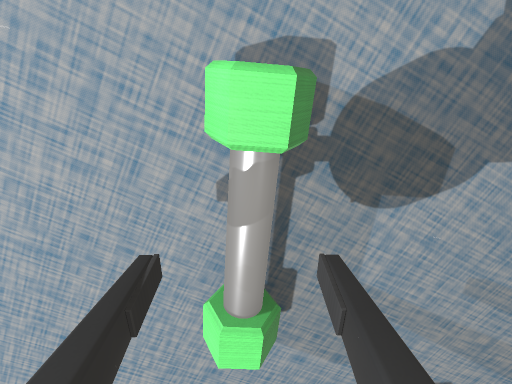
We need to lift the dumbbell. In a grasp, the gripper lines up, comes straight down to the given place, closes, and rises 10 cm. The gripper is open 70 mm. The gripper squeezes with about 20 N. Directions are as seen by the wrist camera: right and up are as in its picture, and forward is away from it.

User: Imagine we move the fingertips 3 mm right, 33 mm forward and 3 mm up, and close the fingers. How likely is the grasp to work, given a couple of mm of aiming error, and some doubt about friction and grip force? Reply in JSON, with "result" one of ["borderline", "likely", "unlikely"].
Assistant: {"result": "borderline"}

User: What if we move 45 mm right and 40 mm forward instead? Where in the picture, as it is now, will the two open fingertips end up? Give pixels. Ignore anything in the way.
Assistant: (260, 247) and (377, 246)

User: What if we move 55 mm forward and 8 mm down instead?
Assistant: (190, 255) and (298, 255)

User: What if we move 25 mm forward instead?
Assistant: (177, 252) and (307, 252)

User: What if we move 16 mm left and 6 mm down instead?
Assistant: (125, 279) and (282, 278)

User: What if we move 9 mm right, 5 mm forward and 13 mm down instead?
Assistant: (183, 289) and (334, 289)

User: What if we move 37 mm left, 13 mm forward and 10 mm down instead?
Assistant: (95, 279) and (238, 278)

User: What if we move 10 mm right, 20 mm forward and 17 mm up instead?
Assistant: (193, 222) and (327, 222)
